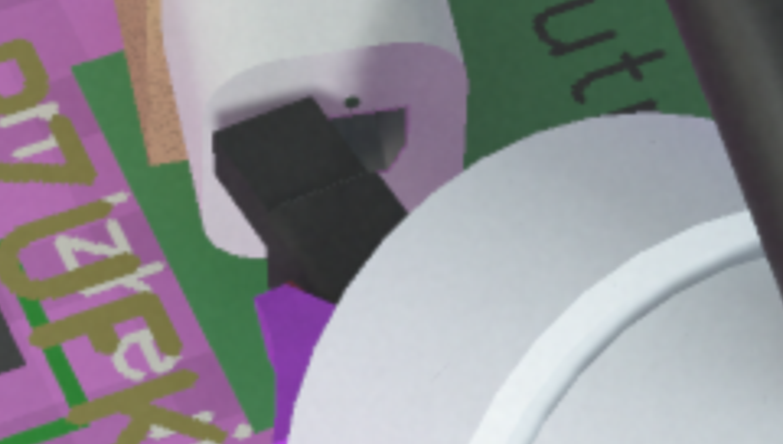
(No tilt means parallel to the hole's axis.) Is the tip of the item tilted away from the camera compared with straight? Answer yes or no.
yes
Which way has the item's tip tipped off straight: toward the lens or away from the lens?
Away from the lens, by 7°.
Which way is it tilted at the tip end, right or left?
left
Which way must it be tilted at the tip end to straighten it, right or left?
right
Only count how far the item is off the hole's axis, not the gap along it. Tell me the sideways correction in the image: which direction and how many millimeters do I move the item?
Right, 11 mm
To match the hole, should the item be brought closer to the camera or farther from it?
Farther
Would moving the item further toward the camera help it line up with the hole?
No
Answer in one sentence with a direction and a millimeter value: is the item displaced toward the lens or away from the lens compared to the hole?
It is displaced 10 mm toward the lens.
